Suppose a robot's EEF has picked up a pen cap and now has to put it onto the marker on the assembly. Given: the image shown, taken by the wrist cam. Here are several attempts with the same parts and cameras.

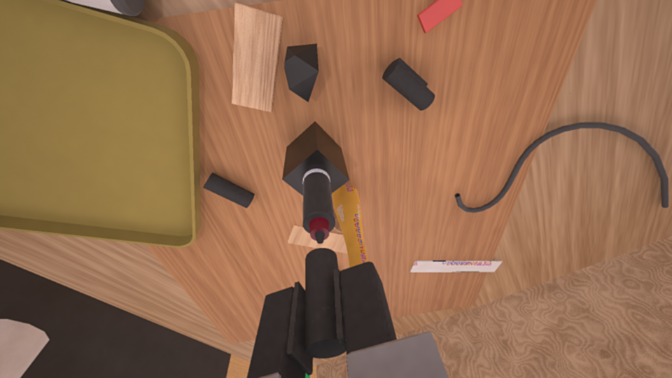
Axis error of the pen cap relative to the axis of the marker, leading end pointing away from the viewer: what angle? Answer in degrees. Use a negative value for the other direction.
0.0
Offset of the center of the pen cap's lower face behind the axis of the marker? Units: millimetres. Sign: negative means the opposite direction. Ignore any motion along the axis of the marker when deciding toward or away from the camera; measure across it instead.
0.0
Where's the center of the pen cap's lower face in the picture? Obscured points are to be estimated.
[321, 257]
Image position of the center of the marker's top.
[320, 241]

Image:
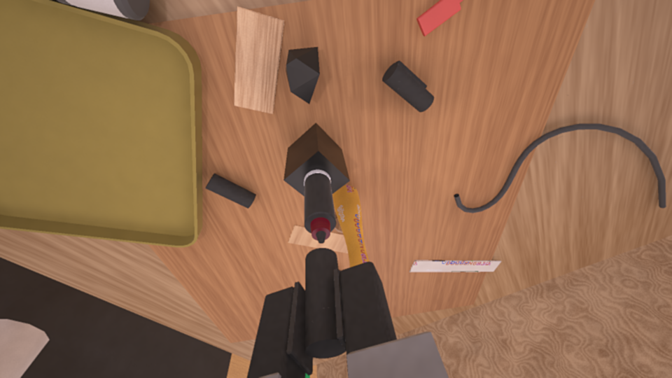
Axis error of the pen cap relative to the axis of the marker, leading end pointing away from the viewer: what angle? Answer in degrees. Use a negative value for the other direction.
0.0
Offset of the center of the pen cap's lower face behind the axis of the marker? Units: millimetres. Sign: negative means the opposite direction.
-1.9
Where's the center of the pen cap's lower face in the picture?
[321, 257]
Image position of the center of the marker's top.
[321, 241]

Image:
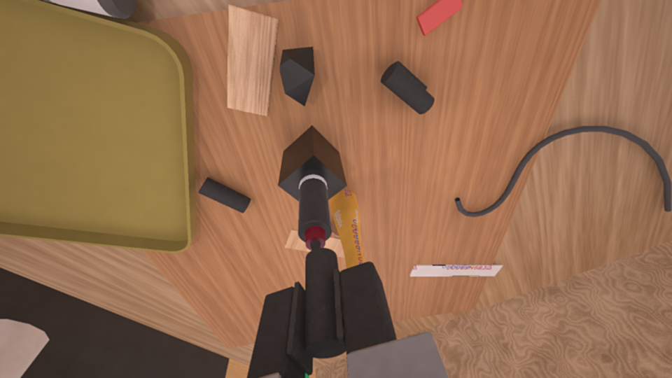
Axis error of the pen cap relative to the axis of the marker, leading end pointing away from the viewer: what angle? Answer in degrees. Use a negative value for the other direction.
0.0
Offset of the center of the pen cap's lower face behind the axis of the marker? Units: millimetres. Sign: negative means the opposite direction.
-1.0
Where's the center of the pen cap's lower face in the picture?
[321, 257]
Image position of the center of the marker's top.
[315, 251]

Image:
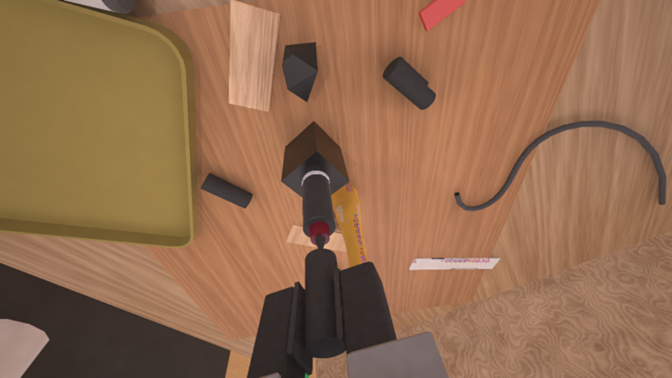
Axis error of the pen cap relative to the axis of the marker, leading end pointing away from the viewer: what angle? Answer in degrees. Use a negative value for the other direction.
+3.7
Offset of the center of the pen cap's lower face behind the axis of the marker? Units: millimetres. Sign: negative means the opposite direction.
-0.4
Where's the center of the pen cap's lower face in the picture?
[320, 258]
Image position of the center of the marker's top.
[320, 247]

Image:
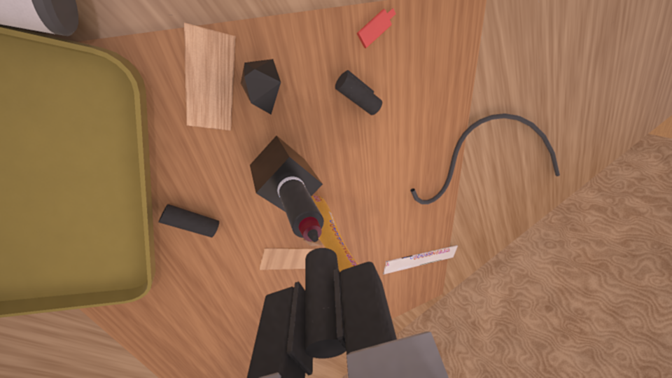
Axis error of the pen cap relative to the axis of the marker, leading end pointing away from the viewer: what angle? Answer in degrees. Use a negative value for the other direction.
-2.0
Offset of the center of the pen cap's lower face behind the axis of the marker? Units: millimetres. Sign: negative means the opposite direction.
+2.3
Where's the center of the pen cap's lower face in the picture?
[321, 257]
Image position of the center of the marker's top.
[315, 239]

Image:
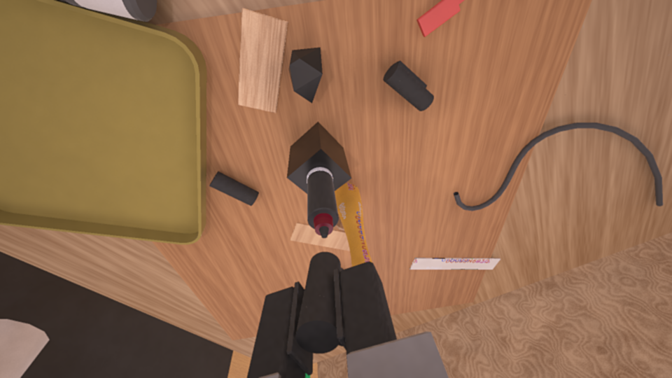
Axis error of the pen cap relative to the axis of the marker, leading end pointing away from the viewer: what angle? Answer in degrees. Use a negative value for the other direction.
+16.6
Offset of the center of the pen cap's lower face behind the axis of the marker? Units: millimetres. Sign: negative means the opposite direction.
+1.6
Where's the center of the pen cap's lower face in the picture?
[325, 264]
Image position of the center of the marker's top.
[324, 236]

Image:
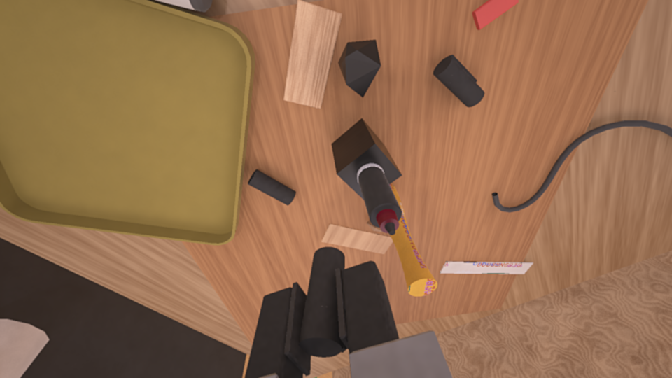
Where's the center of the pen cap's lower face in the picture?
[329, 257]
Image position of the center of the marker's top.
[392, 232]

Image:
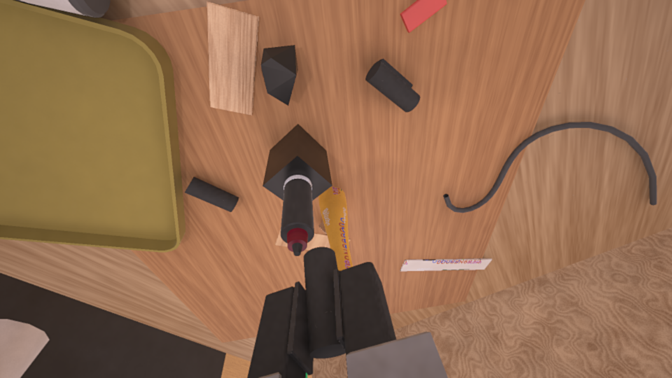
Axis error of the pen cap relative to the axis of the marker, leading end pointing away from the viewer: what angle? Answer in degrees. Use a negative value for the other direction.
-4.7
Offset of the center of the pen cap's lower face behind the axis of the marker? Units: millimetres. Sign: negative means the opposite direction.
-4.8
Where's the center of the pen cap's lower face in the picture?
[319, 255]
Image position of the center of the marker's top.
[297, 254]
